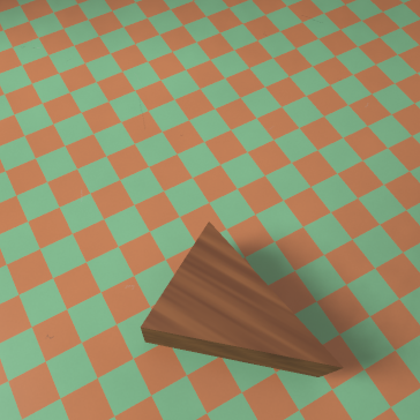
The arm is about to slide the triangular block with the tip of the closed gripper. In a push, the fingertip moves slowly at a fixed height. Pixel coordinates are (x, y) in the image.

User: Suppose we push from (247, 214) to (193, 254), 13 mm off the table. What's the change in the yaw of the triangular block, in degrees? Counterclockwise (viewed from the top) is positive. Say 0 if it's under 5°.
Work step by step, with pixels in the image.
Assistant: In the image, it goes mostly left.
The center of mass is at (224, 311).
The push's line passes above the center of mass.
Pushing left, above the center of mass, turns it counterclockwise.
Answer: 24
